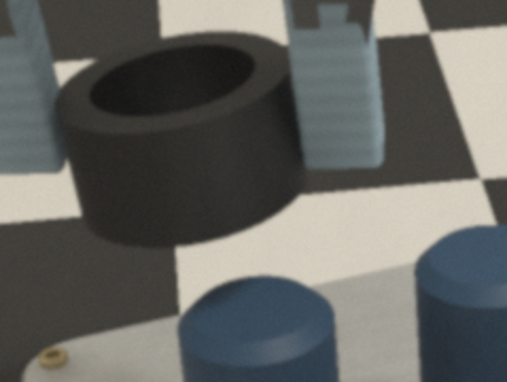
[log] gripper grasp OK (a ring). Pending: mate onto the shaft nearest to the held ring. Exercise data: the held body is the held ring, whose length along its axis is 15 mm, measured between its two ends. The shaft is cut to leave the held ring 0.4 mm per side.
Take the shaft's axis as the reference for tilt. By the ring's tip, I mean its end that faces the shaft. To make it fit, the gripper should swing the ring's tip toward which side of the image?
Left
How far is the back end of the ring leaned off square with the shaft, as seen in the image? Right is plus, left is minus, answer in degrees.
-6°
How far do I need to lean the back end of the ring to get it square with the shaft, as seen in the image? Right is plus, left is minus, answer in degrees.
6°
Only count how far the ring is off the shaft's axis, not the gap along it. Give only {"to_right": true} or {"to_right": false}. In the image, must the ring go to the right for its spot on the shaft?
{"to_right": true}
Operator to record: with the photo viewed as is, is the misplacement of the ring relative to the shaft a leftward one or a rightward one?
Leftward
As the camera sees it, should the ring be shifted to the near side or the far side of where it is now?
the near side
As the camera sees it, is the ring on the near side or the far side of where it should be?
the far side
